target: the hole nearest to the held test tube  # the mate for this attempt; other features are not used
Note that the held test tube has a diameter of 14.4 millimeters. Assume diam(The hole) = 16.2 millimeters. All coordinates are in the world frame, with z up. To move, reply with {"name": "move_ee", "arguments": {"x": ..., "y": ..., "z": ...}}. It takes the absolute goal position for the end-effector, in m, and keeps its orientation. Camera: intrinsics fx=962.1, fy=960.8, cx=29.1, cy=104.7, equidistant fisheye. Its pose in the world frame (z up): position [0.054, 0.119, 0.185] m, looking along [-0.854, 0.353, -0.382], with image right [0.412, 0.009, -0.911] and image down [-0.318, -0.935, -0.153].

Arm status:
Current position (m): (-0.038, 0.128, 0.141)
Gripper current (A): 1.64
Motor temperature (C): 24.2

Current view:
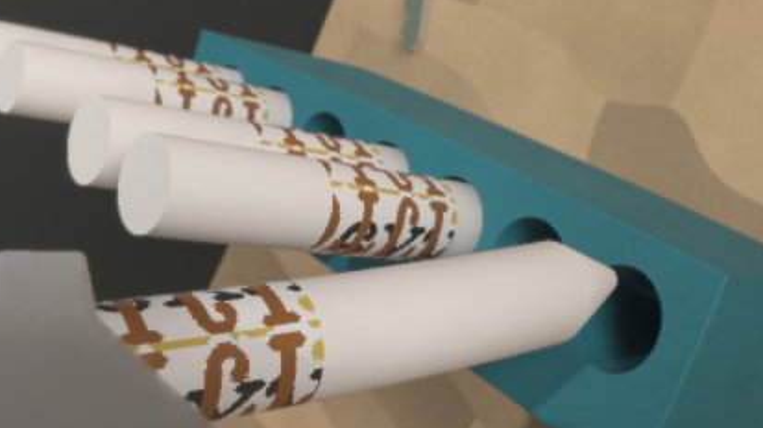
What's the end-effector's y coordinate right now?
0.128

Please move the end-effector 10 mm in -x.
{"name": "move_ee", "arguments": {"x": -0.048, "y": 0.128, "z": 0.141}}
